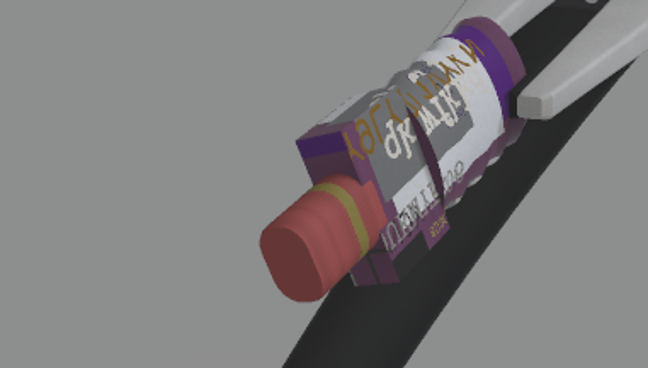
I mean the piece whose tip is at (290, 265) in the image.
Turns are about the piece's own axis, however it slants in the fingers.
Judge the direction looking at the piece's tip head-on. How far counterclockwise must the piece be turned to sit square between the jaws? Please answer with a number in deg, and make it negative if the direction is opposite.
-19

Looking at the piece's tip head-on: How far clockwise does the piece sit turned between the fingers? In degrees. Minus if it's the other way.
-19

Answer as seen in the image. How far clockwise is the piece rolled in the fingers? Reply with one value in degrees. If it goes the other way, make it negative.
-19

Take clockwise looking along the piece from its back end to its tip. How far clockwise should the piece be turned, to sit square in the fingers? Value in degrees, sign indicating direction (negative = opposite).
-19
